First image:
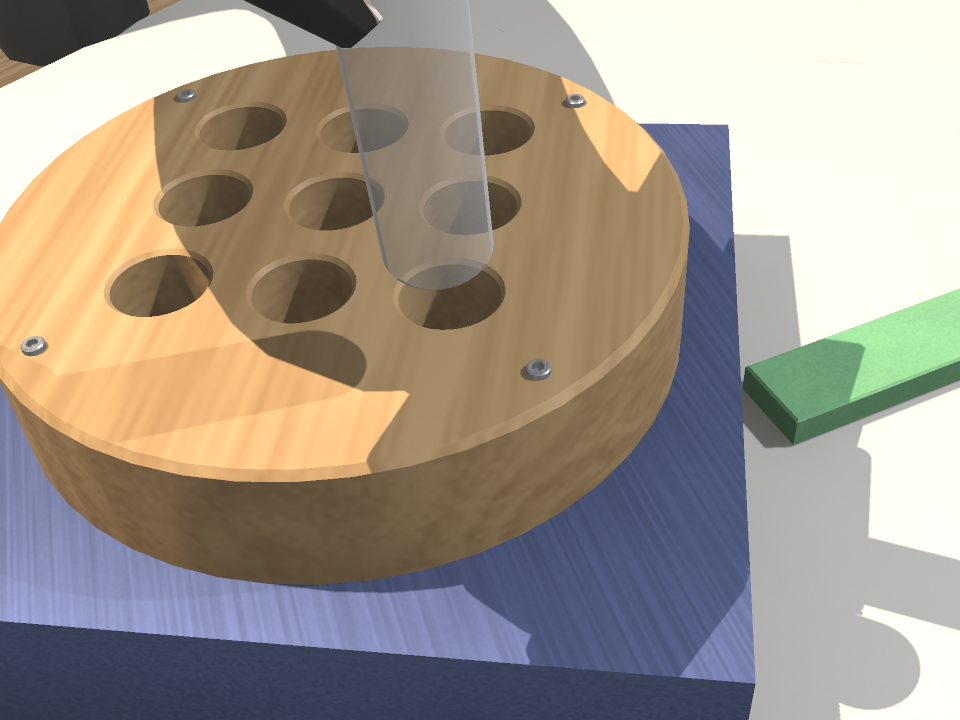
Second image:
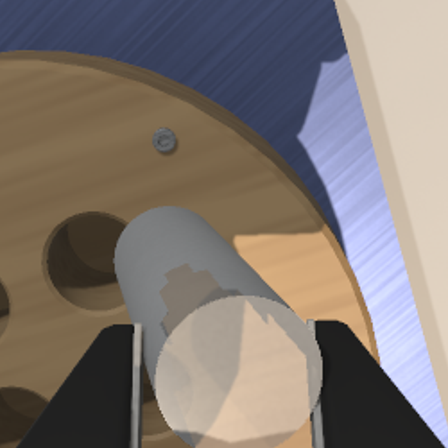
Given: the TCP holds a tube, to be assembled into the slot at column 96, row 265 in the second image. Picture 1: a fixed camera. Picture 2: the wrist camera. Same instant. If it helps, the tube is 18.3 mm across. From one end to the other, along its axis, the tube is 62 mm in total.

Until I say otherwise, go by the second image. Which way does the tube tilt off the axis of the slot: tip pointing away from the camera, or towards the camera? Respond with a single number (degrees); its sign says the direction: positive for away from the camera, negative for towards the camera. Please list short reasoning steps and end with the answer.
Tip at (168, 259)
50 mm back along its center line: (220, 346)
If it were straight, that would be at (147, 372)
The difference has a component of 44.3 px towards the camera
At about 7.87 px/mm, that's 44.3 / 7.87 = 5.6 mm
Its tail end leans asin(5.6 / 50) = 6° that way, so its tip points away from the camera
=> 6
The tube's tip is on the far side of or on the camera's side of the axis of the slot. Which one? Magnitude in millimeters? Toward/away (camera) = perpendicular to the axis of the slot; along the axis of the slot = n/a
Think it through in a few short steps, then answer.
The second image: tip at (168, 259), slot at (96, 265)
The first image: tip at (438, 251), slot at (449, 292)
Let g be the gap along the axis, d the offset away from the second image's camera, and s the offset to the right in the second image
s ≈ 11.9 mm
In the second image it looks -5.8 mm out along the axis: 0.3 g + 0.95 d - 0.1 s = -5.8
In the first image it looks 6.9 mm out along the axis: 0.78 g + 0.48 d - 0.41 s = 6.9
Solving: g = 22.5 mm, d = -11.9 mm
=> camera's side, 11.9 mm
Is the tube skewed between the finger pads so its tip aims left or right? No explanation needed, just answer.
left
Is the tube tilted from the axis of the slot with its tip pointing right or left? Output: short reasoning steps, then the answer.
Tip at (168, 259)
50 mm back along its center line: (220, 346)
If it were straight, that would be at (147, 372)
The difference has a component of 60.9 px right
At about 8.4 px/mm, that's 60.9 / 8.4 = 7.2 mm
Its tail end leans asin(7.2 / 50) = 8° that way, so its tip points left
=> left
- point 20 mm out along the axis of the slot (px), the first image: (440, 204)
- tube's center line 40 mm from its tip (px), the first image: (406, 52)
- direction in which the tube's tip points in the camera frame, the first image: [0.08, 0.59, 0.80]
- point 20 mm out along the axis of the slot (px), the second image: (82, 296)
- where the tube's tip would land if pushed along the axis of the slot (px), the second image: (173, 227)
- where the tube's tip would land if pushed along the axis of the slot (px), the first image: (448, 353)
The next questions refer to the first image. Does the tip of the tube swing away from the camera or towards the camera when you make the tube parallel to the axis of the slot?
towards
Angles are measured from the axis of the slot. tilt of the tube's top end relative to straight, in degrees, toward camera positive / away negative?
+10°
